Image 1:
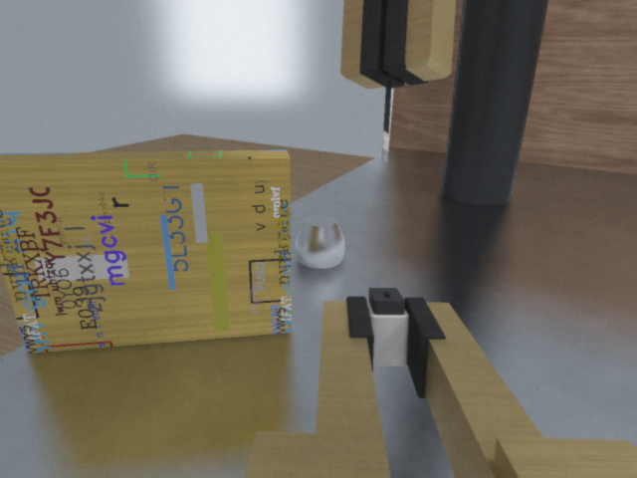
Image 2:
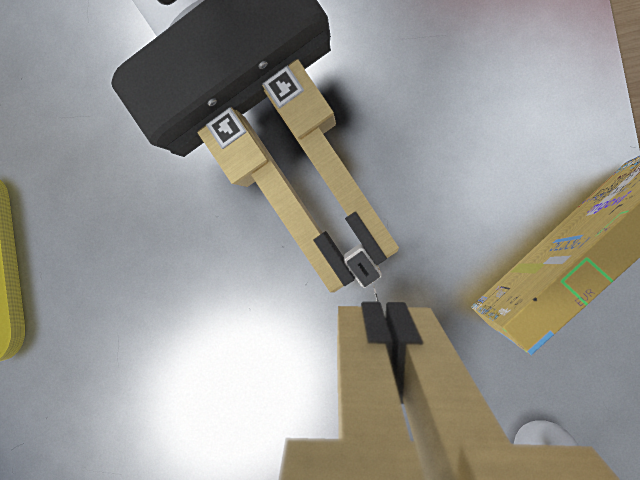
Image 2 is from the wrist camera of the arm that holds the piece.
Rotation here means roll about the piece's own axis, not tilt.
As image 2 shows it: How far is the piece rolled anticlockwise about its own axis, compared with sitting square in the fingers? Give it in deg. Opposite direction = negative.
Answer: 15

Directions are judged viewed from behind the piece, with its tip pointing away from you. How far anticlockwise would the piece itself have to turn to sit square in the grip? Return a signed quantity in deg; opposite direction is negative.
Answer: -15

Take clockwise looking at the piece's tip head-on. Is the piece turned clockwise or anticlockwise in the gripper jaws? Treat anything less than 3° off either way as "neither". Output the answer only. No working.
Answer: Clockwise
